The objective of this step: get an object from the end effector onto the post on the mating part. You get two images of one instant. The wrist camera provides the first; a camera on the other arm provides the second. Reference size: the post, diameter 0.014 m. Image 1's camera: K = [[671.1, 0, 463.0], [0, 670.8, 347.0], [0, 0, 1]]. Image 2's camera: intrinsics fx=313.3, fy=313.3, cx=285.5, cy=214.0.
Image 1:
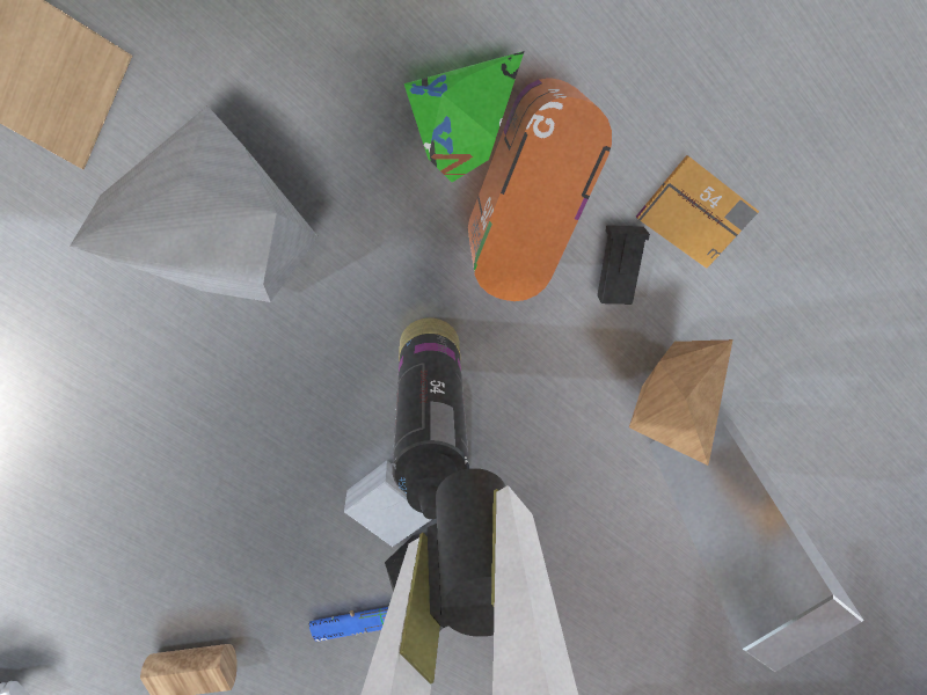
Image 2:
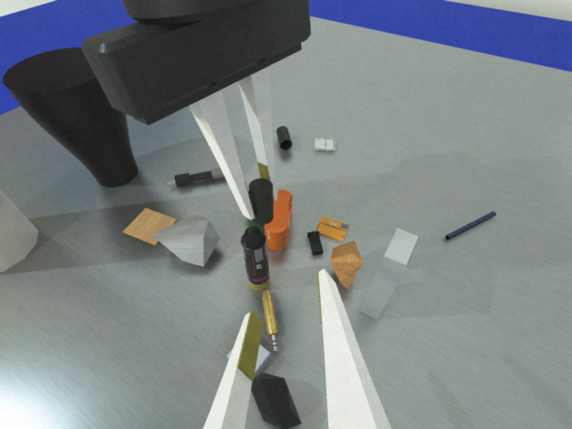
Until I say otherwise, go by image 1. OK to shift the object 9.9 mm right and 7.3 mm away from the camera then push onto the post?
No. That move goes the wrong way. Move the object 9.9 mm left and 7.3 mm away from the camera. Then guide it straight on.
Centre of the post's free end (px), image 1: (431, 513)
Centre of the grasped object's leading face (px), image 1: (471, 495)
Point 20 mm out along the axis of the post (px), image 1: (432, 578)
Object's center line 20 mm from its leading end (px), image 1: (479, 559)
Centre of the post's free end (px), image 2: (251, 227)
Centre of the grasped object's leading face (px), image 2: (262, 216)
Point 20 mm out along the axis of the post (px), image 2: (249, 210)
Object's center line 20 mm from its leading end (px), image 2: (261, 198)
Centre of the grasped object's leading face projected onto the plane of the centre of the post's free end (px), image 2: (262, 218)
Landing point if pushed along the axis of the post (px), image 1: (470, 488)
